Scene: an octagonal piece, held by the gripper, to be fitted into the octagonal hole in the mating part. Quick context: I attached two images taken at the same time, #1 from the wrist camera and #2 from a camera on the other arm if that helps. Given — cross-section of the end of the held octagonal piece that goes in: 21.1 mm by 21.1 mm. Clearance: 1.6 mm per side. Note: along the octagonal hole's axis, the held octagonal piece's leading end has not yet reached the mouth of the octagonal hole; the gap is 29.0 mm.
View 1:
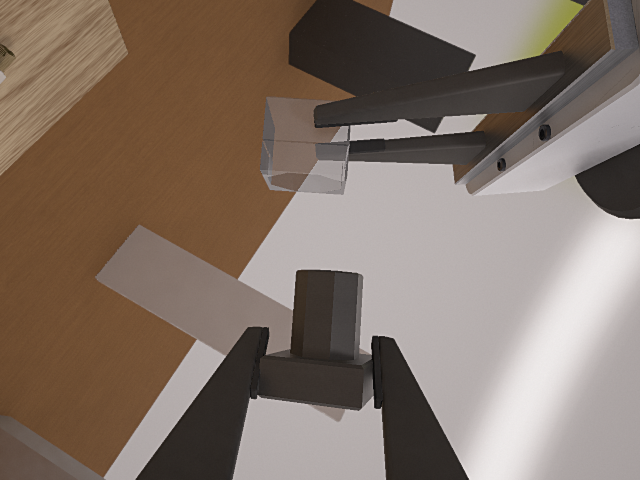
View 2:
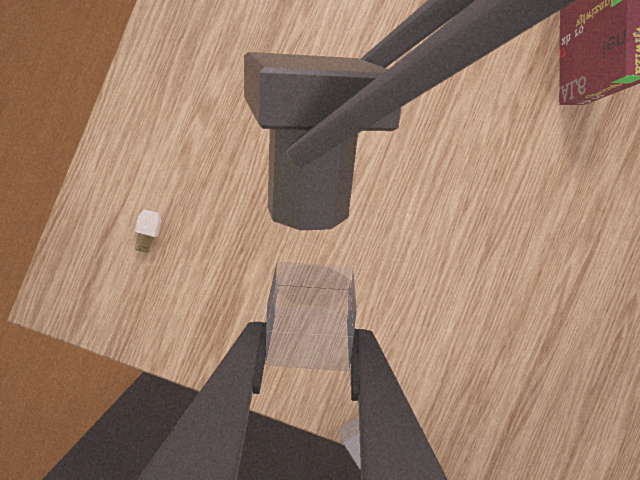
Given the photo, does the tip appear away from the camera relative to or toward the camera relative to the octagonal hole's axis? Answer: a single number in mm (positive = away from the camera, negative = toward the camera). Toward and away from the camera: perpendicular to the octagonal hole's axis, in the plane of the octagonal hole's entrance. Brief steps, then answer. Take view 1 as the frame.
View 1: tip at (330, 272), octagonal hole at (305, 183)
View 2: tip at (307, 214), octagonal hole at (313, 284)
Let g be the gap along the axis, d the offset away from view 1's camera, and s the offset to the right in view 1
s ≈ 10.4 mm
In view 1 it looks 28.8 mm out along the axis: 0.97 g + 0.24 d - 0.01 s = 28.8
In view 2 it looks -3.1 mm across the axis (right is positive): -1.0 d - 0.02 s = -3.1
Solving: g = 29.1 mm, d = 2.9 mm
=> 2.9
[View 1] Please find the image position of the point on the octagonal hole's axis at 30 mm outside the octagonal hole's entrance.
(298, 272)
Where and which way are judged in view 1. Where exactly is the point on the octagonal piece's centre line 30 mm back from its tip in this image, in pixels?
(324, 364)
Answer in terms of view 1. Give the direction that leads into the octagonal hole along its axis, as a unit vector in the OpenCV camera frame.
[0.07, -0.99, 0.12]
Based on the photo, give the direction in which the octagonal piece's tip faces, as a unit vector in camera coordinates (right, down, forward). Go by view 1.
[0.07, -0.99, 0.13]
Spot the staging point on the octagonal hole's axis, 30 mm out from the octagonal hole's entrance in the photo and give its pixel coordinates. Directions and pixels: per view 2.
(319, 198)
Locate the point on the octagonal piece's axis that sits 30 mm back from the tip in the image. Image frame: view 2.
(315, 104)
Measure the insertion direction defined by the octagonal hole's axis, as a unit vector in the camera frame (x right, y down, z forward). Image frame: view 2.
[-0.07, 0.89, 0.44]
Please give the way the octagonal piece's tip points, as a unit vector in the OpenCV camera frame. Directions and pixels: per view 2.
[-0.08, 0.89, 0.45]
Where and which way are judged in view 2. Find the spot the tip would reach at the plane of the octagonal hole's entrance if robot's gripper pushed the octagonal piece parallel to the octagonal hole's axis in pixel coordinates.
(302, 301)
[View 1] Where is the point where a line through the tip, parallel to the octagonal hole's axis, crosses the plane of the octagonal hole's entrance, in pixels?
(335, 187)
